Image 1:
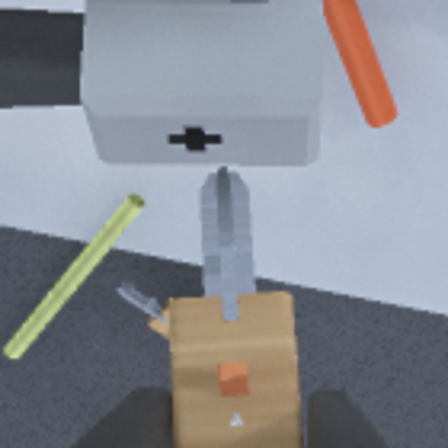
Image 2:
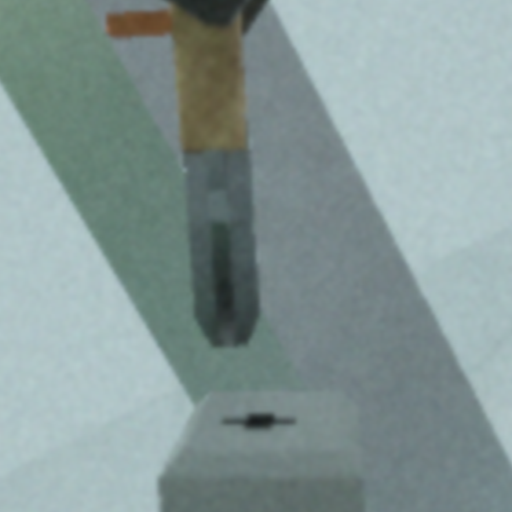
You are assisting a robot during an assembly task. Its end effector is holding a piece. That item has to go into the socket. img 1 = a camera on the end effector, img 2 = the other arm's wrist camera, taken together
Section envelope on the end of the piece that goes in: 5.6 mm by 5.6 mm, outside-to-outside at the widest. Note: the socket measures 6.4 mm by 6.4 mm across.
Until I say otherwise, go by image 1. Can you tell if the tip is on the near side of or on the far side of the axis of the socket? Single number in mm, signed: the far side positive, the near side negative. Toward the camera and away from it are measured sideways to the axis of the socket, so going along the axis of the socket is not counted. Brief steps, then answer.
Image 1: tip at [223, 173], socket at [194, 138]
Image 2: tip at [230, 346], socket at [259, 421]
Let g be the gap along the axis, d the offset away from image 1's camera, and s the offset to the right in image 1
s ≈ 3.4 mm
In image 1 it looks 3.8 mm out along the axis: 0.88 g + 0.47 d - 0.01 s = 3.8
In image 2 it looks -2.4 mm across the axis (right is positive): 0.99 d + 0.12 s = -2.4
Solving: g = 5.9 mm, d = -2.8 mm
Final answer: -2.8

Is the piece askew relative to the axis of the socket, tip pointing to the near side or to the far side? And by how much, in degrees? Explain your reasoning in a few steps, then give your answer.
If it were straight, the piece would be seen about 64° from end-on
It's seen about 60° from end-on
Its tail end leans 64 - 60 = 4° to the near side, so its tip points to the far side
Final answer: 4° to the far side

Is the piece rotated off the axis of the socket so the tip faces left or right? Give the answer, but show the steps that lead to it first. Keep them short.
Tip at [223, 173]
30 mm back along its center line: [237, 421]
If it were straight, that would be at [219, 426]
The difference has a component of 18.2 px right
At about 9.41 px/mm, that's 18.2 / 9.41 = 1.9 mm
Its tail end leans asin(1.9 / 30) = 4° that way, so its tip points left
Final answer: left
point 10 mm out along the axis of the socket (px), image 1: [192, 215]
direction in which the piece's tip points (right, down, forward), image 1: [-0.07, -0.92, 0.38]
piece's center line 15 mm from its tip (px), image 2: [218, 170]
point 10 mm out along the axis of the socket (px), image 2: [257, 304]
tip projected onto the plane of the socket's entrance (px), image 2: [231, 412]
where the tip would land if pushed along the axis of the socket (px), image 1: [224, 128]

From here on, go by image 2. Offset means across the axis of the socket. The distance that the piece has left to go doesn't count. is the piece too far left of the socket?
yes

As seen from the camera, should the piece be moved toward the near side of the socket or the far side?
near

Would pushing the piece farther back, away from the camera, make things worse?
Yes

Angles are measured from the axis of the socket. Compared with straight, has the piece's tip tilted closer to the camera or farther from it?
Closer to the camera.

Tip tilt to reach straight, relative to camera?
4° away from the camera.
